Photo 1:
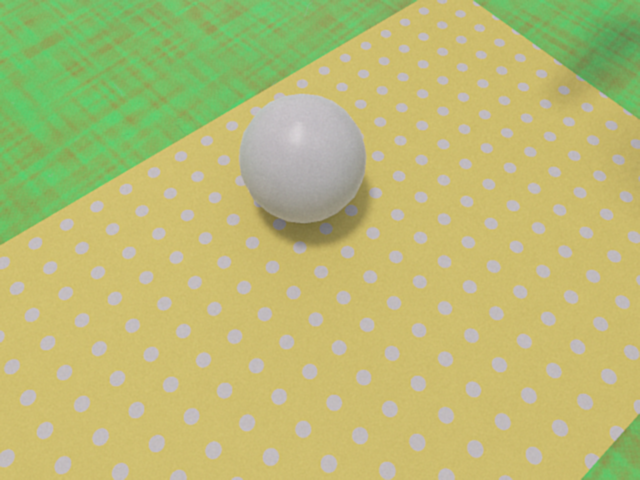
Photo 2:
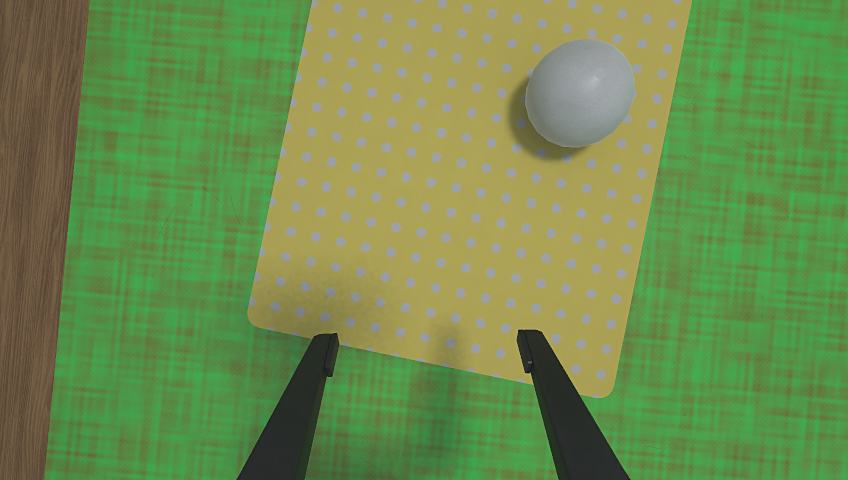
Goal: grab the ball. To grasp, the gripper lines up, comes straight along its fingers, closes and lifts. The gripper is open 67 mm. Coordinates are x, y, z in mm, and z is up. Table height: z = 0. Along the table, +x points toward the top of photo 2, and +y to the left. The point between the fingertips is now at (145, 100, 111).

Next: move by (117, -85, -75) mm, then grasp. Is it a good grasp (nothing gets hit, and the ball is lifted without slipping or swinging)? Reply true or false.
true

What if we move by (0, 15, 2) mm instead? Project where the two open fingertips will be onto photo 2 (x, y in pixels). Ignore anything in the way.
(296, 339) and (477, 335)

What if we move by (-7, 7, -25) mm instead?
(334, 340) and (486, 337)

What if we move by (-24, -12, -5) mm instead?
(371, 396) and (543, 393)

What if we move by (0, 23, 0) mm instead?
(276, 337) and (454, 334)
